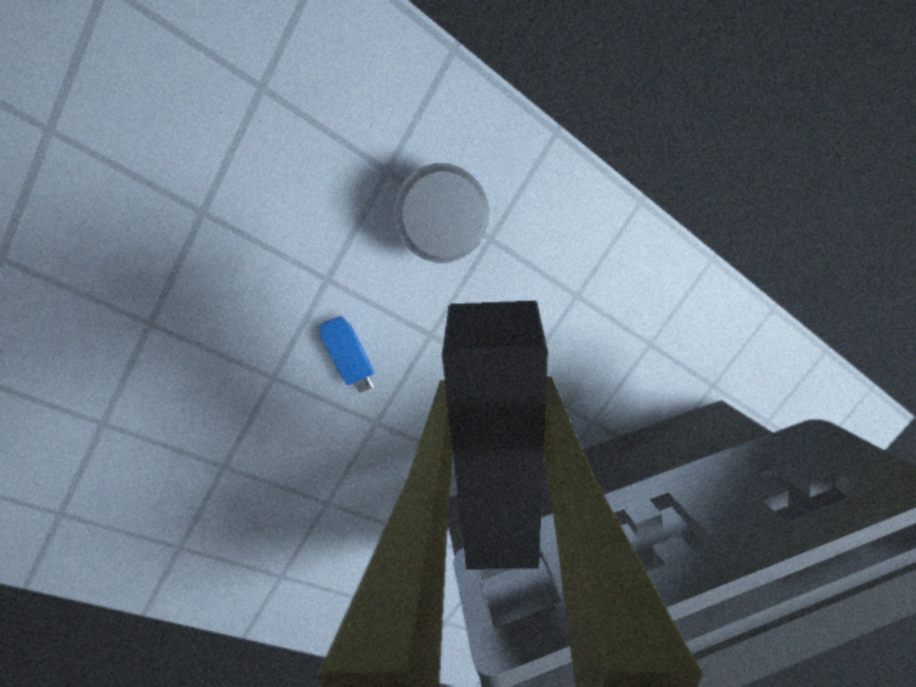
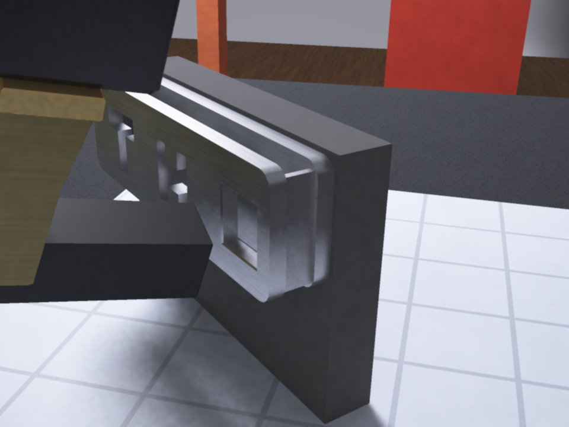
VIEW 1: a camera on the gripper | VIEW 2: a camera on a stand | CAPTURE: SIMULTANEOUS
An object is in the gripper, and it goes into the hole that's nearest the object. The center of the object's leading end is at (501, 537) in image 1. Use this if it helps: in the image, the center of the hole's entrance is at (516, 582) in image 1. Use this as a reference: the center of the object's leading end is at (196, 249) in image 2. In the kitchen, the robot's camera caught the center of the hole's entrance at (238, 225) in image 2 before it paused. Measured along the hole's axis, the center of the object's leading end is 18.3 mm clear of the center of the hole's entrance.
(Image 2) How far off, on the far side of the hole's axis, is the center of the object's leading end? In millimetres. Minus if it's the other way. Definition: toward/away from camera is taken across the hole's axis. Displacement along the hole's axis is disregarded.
+2.3
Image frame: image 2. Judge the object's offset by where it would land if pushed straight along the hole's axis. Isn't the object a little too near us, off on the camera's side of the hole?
No
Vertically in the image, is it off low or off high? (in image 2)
Low
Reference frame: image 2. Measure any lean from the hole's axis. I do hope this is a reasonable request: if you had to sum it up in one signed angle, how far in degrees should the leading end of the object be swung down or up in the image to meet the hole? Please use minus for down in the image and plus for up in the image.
+15°
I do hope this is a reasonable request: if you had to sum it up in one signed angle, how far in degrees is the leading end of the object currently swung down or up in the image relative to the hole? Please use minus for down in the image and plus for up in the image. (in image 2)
-15°
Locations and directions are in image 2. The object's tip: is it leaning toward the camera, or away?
toward
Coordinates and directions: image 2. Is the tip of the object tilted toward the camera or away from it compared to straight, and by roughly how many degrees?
Toward the camera, 2°
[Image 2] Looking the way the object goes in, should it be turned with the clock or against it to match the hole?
Against it
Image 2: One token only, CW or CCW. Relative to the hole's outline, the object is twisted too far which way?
CW
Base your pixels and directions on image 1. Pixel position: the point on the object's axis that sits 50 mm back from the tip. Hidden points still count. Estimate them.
(497, 440)
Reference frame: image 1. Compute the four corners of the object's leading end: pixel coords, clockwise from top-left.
(470, 511), (530, 510), (536, 567), (468, 568)
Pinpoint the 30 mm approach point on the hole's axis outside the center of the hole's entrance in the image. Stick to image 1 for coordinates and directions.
(498, 524)
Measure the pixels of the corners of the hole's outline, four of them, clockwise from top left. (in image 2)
(220, 183), (256, 206), (256, 269), (222, 242)
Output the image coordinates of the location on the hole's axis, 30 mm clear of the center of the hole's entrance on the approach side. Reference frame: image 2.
(166, 244)
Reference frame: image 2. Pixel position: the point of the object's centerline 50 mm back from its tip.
(58, 249)
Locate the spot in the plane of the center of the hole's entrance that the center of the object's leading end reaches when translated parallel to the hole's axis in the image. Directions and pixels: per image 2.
(238, 238)
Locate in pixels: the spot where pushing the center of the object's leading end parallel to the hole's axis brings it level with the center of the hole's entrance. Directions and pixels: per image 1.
(512, 571)
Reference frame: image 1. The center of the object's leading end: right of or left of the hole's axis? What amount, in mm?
Left, 0.5 mm
